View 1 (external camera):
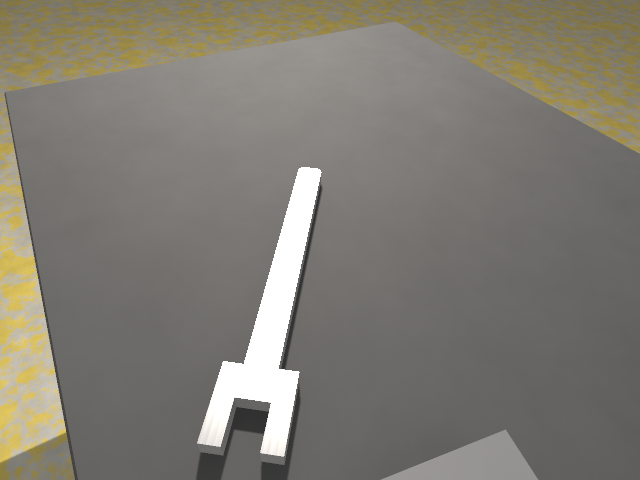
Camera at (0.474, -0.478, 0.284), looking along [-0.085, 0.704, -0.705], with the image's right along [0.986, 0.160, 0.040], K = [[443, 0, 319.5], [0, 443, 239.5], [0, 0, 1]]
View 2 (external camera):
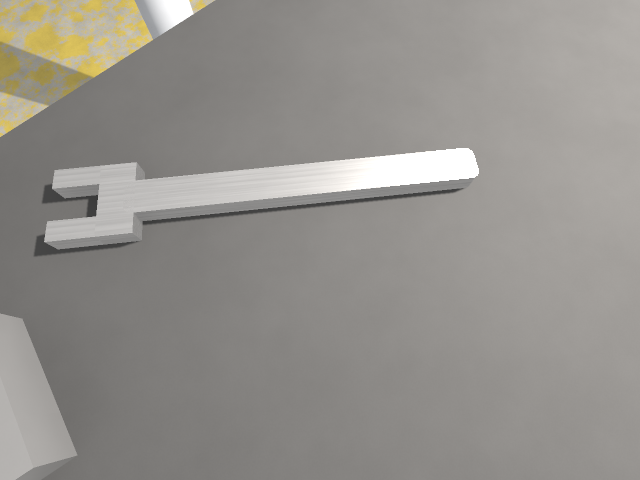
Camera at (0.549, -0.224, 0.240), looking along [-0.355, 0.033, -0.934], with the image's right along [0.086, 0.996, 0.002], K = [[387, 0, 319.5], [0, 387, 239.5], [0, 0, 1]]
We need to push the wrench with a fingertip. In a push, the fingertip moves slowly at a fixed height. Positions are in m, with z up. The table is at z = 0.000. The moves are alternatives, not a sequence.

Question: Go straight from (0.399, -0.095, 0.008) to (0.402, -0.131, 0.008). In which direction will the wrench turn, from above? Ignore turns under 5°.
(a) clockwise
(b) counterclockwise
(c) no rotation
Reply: c

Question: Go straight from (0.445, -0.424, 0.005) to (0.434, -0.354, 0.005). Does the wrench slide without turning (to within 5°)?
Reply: Yes
